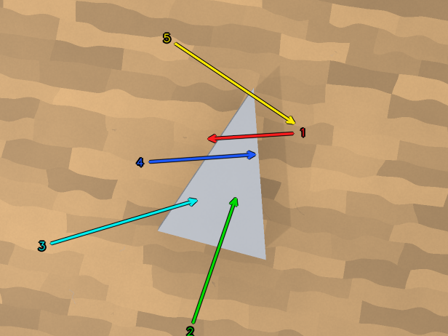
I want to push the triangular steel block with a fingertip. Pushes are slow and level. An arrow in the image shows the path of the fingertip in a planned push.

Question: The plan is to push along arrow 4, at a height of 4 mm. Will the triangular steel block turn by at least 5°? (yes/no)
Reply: yes
